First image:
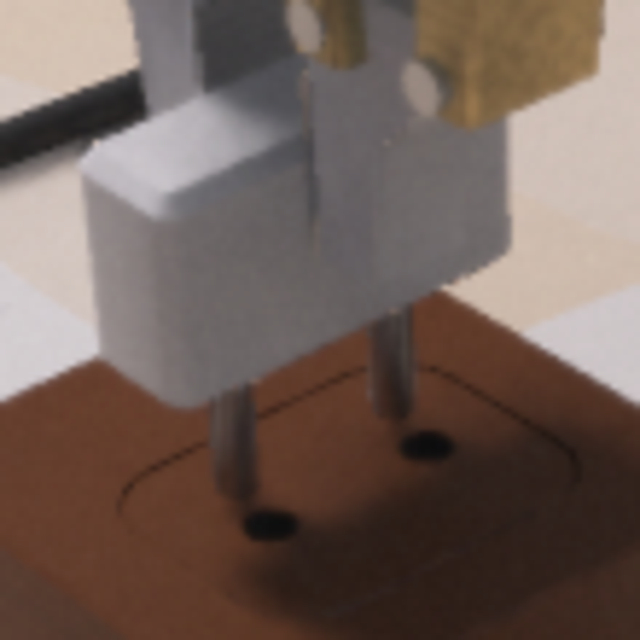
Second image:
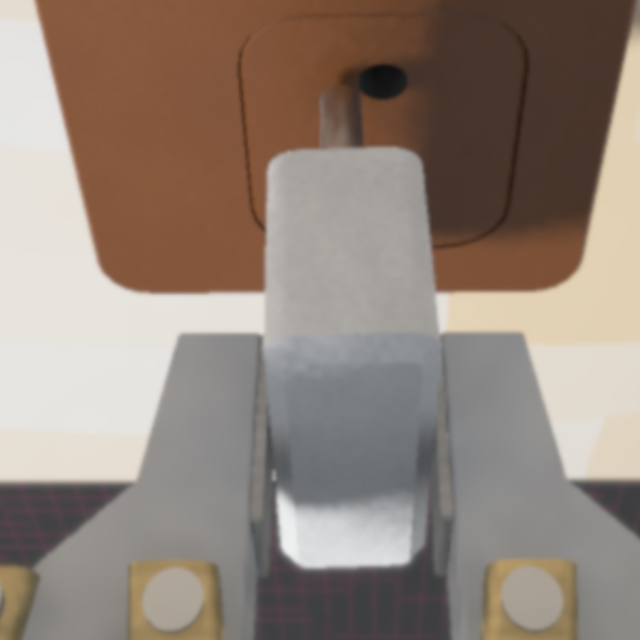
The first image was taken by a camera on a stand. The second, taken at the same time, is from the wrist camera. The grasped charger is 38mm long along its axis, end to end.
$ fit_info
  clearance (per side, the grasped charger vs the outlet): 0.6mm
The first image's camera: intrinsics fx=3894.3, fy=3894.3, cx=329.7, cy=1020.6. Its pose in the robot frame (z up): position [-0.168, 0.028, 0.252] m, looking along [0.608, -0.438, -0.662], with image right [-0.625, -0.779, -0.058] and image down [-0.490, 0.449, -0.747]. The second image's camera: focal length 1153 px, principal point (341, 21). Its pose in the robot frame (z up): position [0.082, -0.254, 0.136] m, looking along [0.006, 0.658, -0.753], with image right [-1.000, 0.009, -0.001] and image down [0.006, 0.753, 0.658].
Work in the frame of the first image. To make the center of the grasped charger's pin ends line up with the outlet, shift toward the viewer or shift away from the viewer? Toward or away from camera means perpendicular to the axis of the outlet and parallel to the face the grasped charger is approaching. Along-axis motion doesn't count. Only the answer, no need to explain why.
toward
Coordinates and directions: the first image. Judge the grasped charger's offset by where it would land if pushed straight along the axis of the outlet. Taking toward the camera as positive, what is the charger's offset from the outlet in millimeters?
-3.6 mm
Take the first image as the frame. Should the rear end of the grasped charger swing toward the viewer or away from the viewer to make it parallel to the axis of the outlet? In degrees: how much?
2° away
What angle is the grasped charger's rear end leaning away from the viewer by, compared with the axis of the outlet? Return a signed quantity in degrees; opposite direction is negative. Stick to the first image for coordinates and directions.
-2
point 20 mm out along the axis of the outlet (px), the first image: (337, 301)
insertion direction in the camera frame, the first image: [0.06, 0.75, 0.66]
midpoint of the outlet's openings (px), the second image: (381, 141)
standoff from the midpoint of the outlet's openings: 1.9 mm
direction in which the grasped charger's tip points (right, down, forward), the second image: [-0.03, -0.67, 0.75]
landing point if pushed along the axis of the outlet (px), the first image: (318, 466)
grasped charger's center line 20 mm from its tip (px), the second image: (347, 305)
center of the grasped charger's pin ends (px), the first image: (317, 450)
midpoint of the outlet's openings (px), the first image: (349, 486)
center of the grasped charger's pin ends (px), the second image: (341, 155)
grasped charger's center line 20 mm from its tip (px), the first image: (305, 268)
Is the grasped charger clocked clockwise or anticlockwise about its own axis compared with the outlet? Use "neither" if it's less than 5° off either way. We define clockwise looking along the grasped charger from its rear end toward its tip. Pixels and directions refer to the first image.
neither
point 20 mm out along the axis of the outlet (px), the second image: (386, 287)
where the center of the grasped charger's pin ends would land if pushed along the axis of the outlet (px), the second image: (341, 143)
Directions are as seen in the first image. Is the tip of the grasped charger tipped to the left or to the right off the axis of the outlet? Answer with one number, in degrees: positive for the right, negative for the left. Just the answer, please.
0
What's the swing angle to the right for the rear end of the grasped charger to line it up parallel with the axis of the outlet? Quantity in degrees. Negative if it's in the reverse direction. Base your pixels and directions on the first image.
0
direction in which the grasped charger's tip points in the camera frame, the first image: [0.05, 0.73, 0.68]
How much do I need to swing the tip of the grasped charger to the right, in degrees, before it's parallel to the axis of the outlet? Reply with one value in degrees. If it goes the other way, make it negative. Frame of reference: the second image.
+2
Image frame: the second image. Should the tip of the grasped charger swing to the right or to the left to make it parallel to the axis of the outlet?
right
